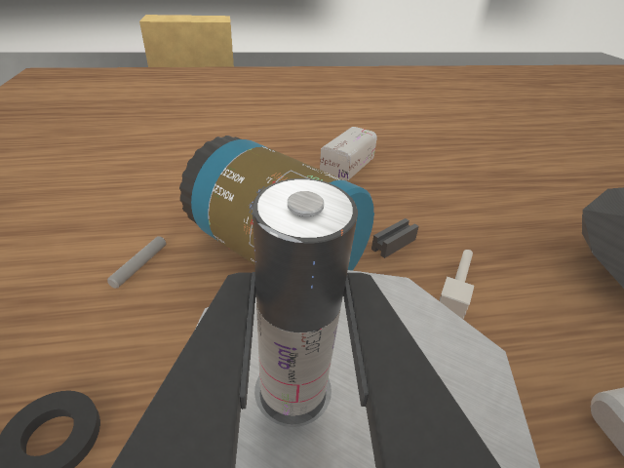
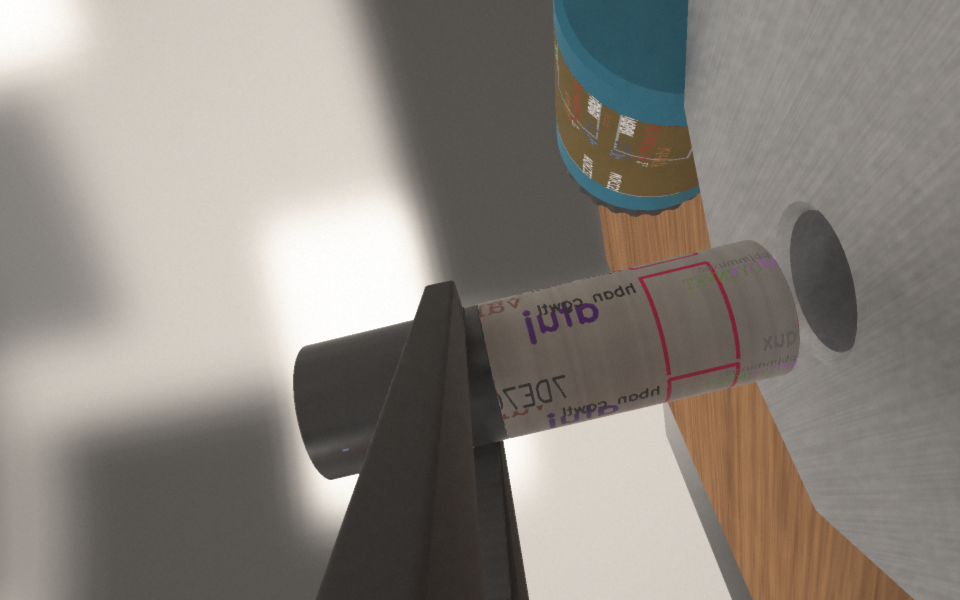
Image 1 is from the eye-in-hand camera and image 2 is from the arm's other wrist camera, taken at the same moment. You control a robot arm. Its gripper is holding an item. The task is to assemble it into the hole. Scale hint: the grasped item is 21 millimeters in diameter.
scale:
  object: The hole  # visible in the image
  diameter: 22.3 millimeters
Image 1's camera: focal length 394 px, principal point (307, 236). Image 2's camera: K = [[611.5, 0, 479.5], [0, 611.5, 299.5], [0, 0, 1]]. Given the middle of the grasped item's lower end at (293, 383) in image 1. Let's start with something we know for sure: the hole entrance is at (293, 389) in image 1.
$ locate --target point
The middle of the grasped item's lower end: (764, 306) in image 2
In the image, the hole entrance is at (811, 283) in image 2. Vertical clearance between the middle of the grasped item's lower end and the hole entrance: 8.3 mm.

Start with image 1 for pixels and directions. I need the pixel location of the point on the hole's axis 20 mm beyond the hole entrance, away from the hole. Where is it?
(294, 352)
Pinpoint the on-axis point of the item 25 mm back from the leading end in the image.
(296, 337)
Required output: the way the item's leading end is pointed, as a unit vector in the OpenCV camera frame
[-0.06, 0.75, 0.66]
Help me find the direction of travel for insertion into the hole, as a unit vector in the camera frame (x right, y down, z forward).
[-0.04, 0.80, 0.60]
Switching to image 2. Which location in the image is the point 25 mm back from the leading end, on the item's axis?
(602, 344)
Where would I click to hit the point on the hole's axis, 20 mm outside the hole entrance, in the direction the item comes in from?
(680, 309)
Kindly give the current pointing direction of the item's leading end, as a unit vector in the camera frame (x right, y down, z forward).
[0.97, -0.23, -0.03]
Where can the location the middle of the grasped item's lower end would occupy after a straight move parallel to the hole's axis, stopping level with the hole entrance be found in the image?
(820, 295)
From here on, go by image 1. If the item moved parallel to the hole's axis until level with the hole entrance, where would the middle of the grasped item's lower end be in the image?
(293, 397)
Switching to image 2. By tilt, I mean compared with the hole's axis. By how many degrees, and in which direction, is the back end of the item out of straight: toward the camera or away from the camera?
4°, toward the camera
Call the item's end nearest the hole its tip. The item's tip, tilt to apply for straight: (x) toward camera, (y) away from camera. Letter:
x
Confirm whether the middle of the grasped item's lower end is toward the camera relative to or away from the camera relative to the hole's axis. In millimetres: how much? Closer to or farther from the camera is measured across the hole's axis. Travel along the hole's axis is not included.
2.2 mm toward
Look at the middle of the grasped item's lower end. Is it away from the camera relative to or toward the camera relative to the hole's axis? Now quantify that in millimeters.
2.2 mm toward
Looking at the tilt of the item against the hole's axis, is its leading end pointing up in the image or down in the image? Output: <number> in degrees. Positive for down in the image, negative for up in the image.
-2
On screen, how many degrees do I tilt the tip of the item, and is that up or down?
2°, down
